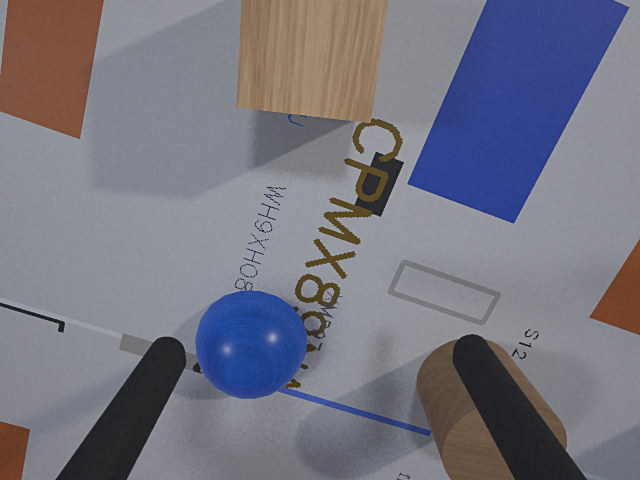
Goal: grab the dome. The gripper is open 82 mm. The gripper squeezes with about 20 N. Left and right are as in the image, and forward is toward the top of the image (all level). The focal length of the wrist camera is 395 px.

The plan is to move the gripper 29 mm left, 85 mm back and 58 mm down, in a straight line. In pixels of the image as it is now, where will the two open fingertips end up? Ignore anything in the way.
(184, 430) and (343, 429)

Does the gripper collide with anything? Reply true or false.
false
